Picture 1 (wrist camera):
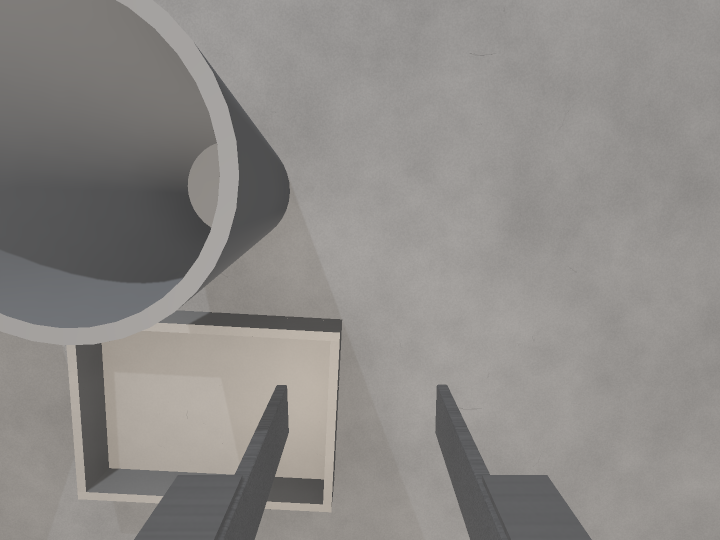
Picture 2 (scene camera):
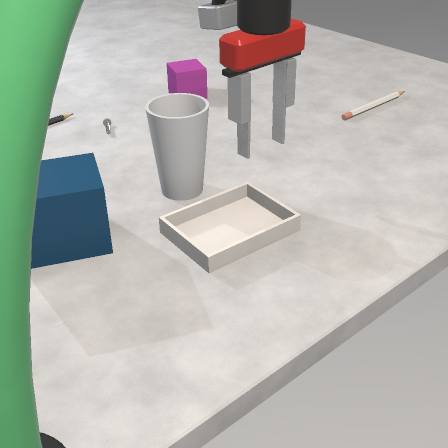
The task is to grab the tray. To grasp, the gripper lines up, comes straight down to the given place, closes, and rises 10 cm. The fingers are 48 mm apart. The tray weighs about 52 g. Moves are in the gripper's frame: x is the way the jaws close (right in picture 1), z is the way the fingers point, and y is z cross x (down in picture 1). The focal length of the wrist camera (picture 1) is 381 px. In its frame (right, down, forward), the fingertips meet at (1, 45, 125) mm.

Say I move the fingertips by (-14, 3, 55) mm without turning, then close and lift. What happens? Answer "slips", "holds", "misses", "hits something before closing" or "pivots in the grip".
holds

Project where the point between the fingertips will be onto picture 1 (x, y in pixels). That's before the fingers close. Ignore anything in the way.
(332, 353)

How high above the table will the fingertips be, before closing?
7 mm

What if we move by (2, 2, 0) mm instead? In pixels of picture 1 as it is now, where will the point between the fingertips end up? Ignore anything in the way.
(367, 413)

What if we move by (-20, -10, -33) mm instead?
(278, 443)
